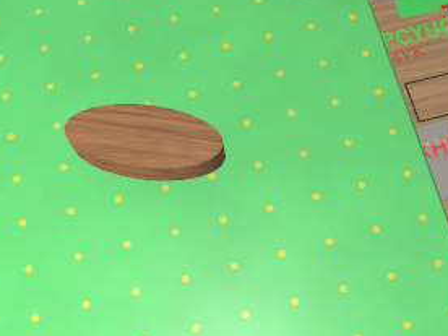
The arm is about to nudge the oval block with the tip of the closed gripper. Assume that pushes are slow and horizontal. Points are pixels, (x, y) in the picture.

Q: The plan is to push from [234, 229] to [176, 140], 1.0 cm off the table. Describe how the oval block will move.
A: It slides, and turns counterclockwise by about 25° (seen from above).

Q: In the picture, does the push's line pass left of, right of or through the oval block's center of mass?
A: Right of it

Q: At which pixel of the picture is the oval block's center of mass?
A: [146, 142]
